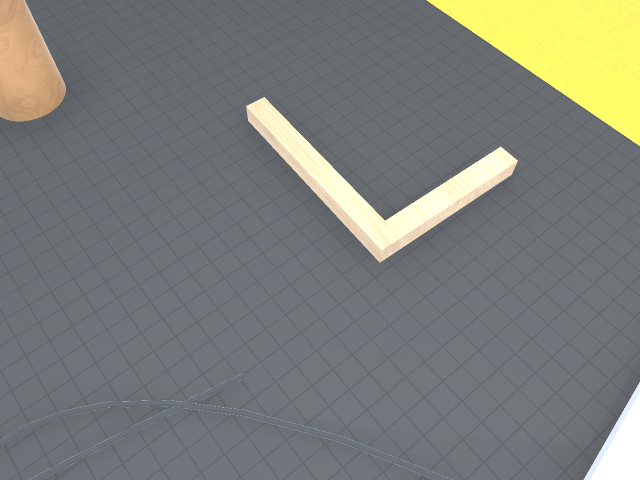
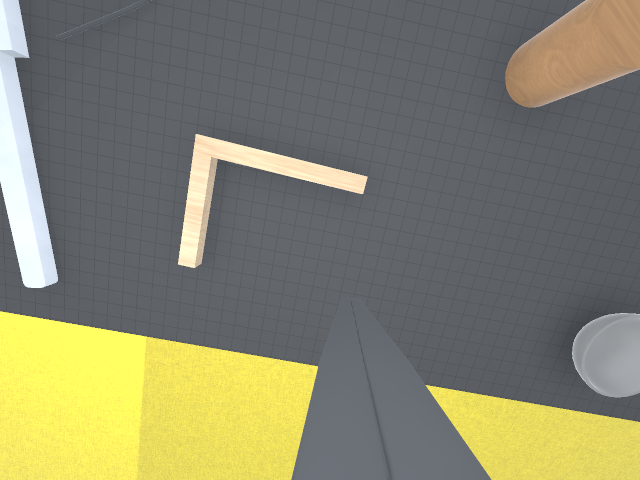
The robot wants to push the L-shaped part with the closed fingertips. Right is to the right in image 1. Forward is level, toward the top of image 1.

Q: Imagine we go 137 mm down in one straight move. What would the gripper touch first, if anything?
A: The table
